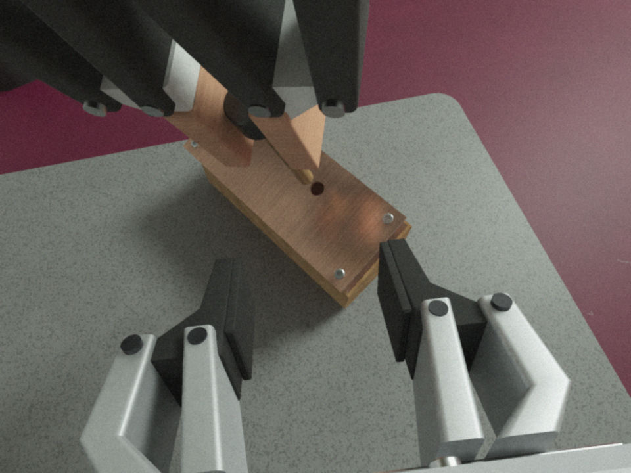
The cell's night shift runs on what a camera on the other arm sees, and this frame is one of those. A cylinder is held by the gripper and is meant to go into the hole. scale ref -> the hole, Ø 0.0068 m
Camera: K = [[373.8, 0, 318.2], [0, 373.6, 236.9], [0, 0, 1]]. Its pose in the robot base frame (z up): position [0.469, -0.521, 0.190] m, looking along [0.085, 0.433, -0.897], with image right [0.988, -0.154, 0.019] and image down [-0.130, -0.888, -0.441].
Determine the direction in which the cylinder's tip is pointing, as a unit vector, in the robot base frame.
[0.28, 0.22, -0.93]
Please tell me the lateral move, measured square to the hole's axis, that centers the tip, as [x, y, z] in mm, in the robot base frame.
[0.2, 0.5, 0.2]
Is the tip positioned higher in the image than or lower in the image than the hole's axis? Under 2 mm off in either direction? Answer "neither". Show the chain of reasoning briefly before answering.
Tip at (305, 177), hole at (317, 188)
Gap along the axis ≈ 17.2 mm
Pushed straight in, it lands at (316, 189)
Its miss has a component of 1.3 px down in the image
Scale that way ≈ 2.14 px/mm
Offset = 1.3 / 2.14 = 0.6 mm
=> neither
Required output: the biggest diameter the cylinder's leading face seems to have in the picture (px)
15 px
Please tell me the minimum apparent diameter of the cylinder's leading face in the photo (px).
13 px
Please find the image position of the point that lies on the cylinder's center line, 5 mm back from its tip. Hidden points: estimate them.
(302, 173)
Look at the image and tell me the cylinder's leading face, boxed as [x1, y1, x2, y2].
[298, 170, 313, 184]
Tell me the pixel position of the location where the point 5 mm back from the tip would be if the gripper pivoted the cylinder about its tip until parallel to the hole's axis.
(302, 173)
